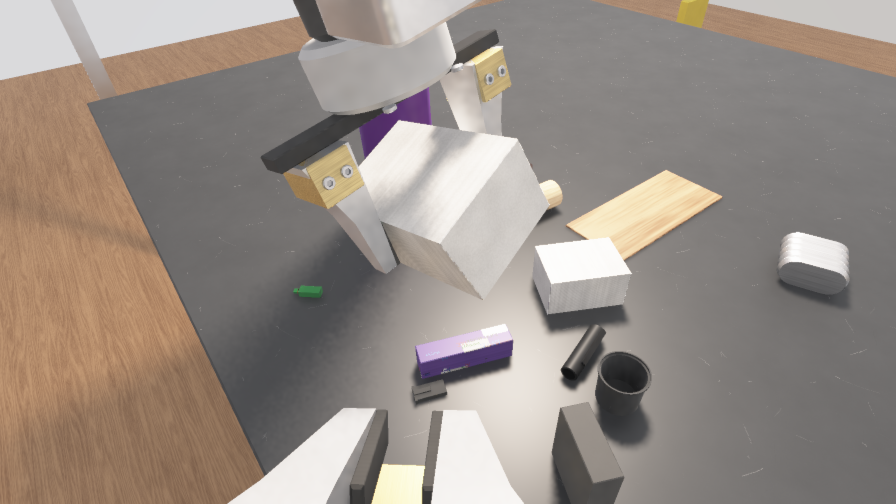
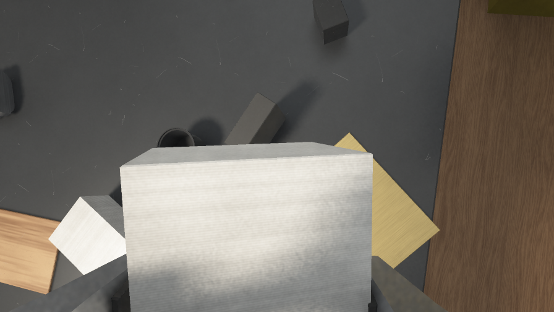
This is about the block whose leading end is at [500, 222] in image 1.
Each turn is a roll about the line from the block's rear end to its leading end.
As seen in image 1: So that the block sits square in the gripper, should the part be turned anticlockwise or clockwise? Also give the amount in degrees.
clockwise, 16 degrees
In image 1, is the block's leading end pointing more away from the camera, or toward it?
toward
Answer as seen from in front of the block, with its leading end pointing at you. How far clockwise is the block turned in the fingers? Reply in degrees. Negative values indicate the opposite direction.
-16
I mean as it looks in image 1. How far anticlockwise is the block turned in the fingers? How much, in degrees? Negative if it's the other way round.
+16
